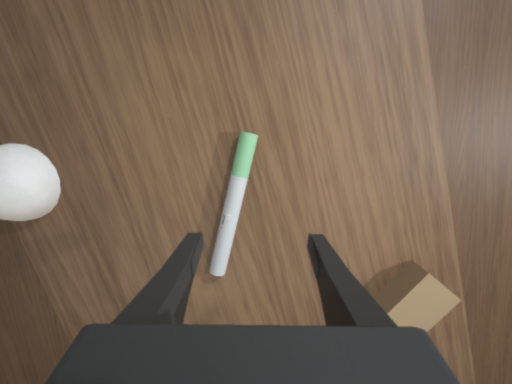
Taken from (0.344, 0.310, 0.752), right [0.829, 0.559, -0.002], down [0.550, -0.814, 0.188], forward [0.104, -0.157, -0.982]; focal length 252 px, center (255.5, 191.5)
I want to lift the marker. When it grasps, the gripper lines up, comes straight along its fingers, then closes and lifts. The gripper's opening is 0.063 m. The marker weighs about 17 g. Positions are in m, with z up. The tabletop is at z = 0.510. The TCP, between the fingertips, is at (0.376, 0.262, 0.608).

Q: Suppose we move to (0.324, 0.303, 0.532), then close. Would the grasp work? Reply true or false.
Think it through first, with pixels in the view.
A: Open fingertips: (195, 135) and (269, 136)
Their height above the table: 0.022 m
Way in: clear.
Between the pads: nothing. They close 0.005 m short of it.
Answer: false

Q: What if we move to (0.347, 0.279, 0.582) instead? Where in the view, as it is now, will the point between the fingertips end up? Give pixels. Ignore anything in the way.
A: (235, 183)

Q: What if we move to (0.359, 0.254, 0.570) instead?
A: (231, 217)
